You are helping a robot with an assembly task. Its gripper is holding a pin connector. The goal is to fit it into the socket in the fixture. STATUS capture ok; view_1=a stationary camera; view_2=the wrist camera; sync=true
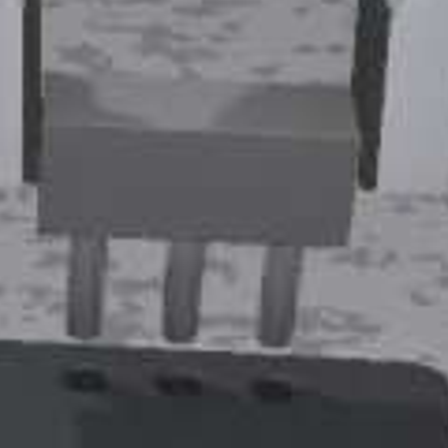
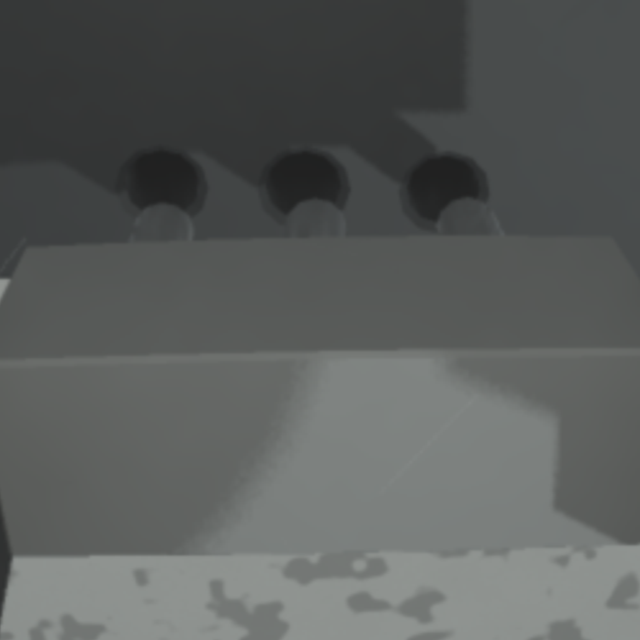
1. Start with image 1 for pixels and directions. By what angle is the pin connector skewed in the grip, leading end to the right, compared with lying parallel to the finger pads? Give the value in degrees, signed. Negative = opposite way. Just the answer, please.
-2
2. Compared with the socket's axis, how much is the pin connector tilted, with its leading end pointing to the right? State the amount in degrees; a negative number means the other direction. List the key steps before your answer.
Leading end at (178, 333)
30 mm back along its center line: (198, 122)
If it were straight, that would be at (192, 112)
The difference has a component of 6.5 px to the right
At about 8.47 px/mm, that's 6.5 / 8.47 = 0.8 mm
Its back end leans asin(0.8 / 30) = 2° that way, so its leading end points to the left
So: -2
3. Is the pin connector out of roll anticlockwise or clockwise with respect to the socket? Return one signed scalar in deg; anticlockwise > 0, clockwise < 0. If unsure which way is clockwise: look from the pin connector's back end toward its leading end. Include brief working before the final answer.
Across its leading end, its midline runs from (66, 328) to (290, 339)
Matched to the socket, that would run from (66, 325) to (291, 342)
So it's rolled about 3° anticlockwise
So: 3
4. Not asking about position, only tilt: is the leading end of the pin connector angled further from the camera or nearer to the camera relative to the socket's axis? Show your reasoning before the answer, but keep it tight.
If it were straight, the pin connector would be seen about 61° from end-on
It's seen about 57° from end-on
Its back end leans 61 - 57 = 4° nearer to the camera, so its leading end points further from the camera
So: Further
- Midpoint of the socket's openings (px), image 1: (180, 382)
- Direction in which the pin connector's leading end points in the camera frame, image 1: [-0.06, 0.83, 0.55]
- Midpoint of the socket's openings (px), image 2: (303, 189)
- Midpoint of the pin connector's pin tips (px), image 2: (315, 226)
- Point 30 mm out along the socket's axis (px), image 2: (321, 398)
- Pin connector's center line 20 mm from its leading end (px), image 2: (323, 347)
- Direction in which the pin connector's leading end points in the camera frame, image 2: [0.02, -0.56, 0.83]
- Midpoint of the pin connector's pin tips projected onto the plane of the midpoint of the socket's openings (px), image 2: (311, 189)
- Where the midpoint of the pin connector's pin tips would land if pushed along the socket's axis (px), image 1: (175, 382)
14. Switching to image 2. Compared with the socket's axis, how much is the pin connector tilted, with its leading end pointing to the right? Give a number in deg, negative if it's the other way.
1
